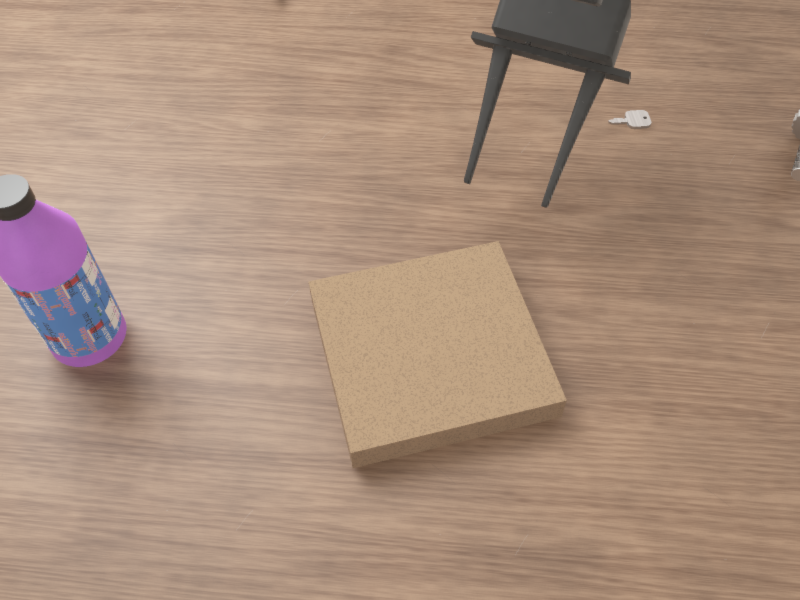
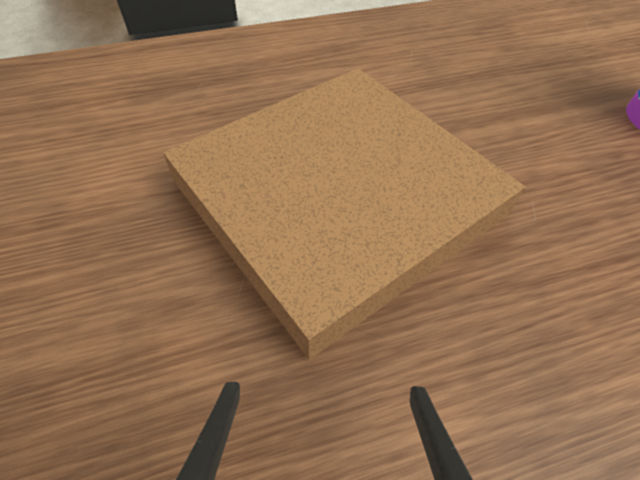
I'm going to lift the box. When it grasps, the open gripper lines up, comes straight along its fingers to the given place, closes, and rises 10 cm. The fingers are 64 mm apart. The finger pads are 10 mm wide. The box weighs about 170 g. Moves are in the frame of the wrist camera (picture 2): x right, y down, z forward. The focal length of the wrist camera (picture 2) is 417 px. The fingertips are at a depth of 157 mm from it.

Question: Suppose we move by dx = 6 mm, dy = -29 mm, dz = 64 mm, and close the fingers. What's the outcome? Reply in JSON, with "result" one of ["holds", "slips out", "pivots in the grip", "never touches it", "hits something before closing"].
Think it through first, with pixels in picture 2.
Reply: Open fingertips: [274, 292] and [395, 295]
Their height above the table: 15 mm
Way in: a finger hits the box at [272, 294].
Answer: {"result": "hits something before closing"}

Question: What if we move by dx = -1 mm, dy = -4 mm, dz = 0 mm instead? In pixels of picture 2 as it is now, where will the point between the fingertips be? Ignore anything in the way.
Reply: [322, 383]

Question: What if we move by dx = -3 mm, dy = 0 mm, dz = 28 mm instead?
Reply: [316, 369]
